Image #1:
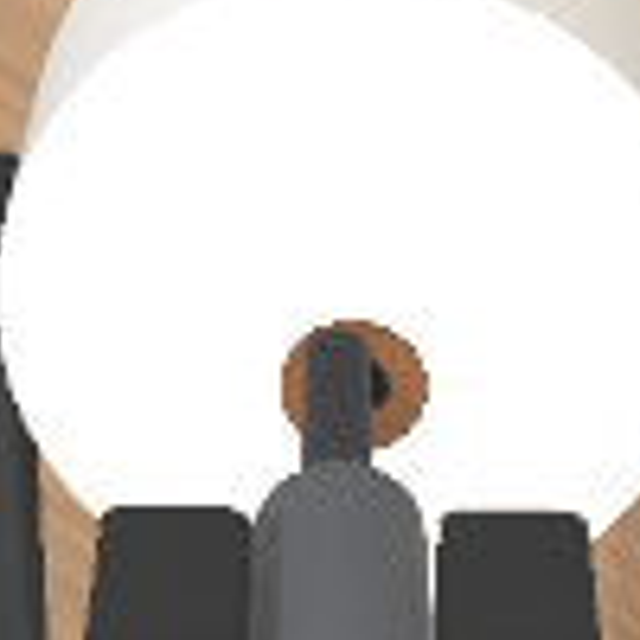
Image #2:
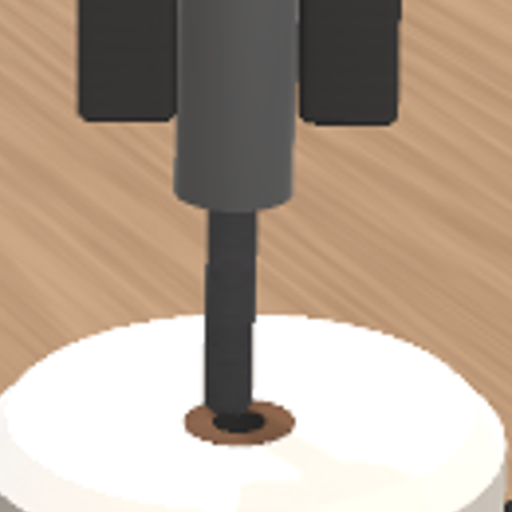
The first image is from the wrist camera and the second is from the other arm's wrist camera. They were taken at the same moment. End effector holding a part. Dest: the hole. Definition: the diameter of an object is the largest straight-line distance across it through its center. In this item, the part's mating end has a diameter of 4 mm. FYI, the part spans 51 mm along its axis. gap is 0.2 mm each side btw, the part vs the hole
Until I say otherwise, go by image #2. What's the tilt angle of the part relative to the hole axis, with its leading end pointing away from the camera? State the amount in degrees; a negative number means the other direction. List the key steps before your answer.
If it were straight, the part would be seen about 66° from end-on
It's seen about 65° from end-on
Its tail end leans 66 - 65 = 1° closer to the camera, so its leading end points farther from the camera
Final answer: 1
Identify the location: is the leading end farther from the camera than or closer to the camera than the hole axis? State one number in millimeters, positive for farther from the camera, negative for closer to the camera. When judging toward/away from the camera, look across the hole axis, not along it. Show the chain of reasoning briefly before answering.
Image #2: leading end at (227, 408), hole at (239, 421)
Image #1: leading end at (336, 355), hole at (353, 386)
Let g be the gap along the axis, d the offset away from image #2's camera, and s the offset to the right in image #2
s ≈ -0.9 mm
In image #2 it looks 1.0 mm out along the axis: 0.91 g + 0.41 d = 1.0
In image #1 it looks -1.7 mm out along the axis: 0.51 g - 0.86 d - 0.03 s = -1.7
Solving: g = 0.2 mm, d = 2.1 mm
Final answer: 2.1
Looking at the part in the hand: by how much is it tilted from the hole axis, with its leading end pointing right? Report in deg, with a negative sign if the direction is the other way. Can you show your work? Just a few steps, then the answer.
Leading end at (227, 408)
30 mm back along its center line: (237, 42)
If it were straight, that would be at (226, 40)
The difference has a component of 10.3 px right
At about 12.96 px/mm, that's 10.3 / 12.96 = 0.8 mm
Its tail end leans asin(0.8 / 30) = 2° that way, so its leading end points left
Final answer: -2
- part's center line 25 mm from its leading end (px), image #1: (340, 618)
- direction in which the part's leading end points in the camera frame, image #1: [-0.02, -0.28, 0.96]
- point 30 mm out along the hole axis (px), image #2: (239, 49)
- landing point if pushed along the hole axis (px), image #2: (227, 410)
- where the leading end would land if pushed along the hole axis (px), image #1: (336, 354)
